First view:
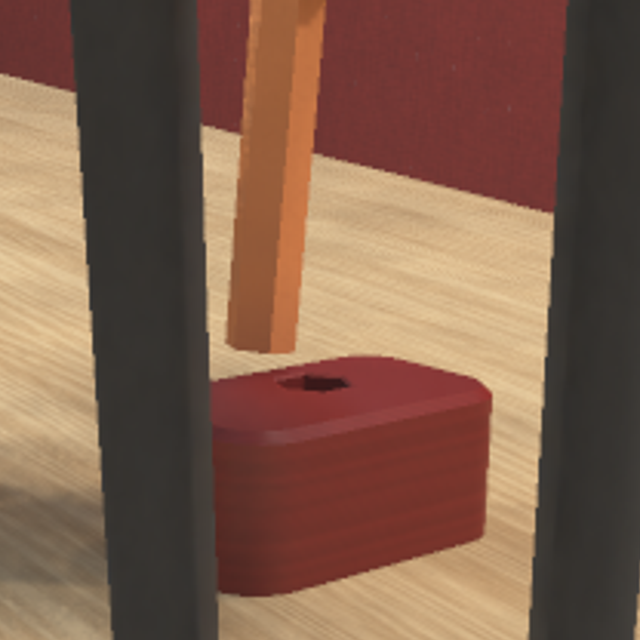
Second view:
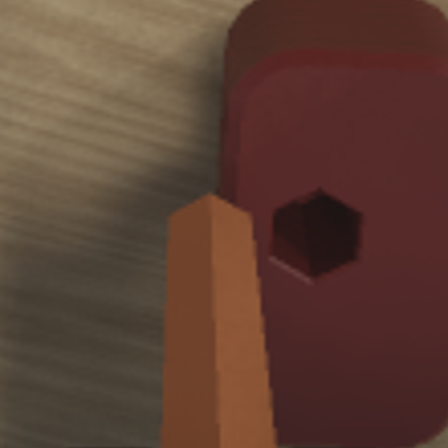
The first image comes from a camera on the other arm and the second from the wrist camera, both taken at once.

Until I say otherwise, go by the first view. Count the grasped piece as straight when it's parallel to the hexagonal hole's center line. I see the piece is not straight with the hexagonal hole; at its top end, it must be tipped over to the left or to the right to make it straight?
It must be tipped to the left.
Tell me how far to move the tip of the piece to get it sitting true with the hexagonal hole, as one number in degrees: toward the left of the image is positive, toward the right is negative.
-3.9°
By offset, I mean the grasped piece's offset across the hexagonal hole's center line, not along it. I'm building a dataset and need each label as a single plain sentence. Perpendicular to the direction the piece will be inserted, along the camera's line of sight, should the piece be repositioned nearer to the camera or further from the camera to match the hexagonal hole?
It should be repositioned nearer to the camera.
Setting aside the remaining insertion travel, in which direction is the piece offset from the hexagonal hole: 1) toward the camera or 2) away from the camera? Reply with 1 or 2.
2
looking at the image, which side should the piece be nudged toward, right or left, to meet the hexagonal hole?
right
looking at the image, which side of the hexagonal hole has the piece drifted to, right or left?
left
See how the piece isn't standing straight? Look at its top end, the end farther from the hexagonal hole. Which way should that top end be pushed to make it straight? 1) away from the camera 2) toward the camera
2
